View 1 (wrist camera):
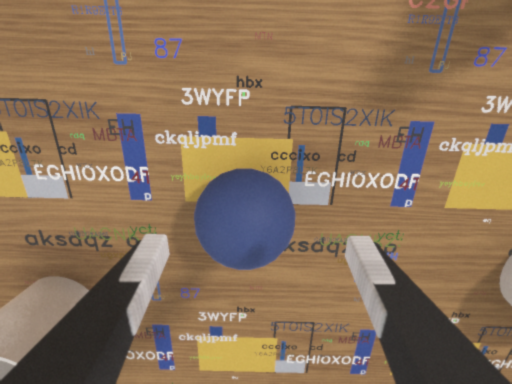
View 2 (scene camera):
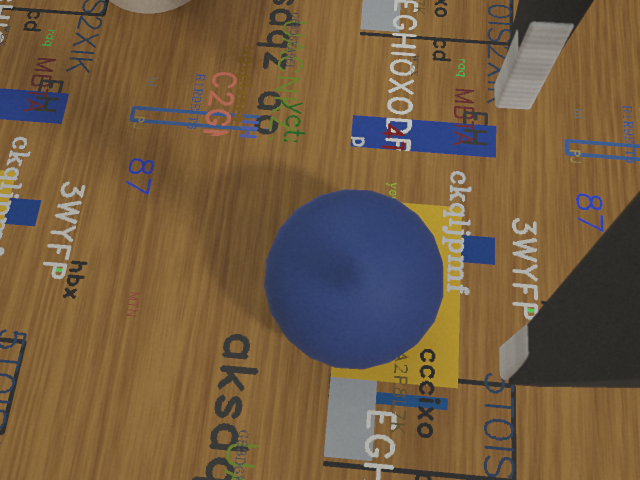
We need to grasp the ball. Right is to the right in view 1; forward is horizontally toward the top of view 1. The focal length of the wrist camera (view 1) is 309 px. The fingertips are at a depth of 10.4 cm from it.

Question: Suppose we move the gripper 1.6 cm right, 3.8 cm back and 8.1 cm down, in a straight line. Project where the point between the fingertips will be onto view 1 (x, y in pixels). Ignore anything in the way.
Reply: [283, 220]

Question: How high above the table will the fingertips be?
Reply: 2.8 cm

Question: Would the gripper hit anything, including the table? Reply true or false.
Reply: true
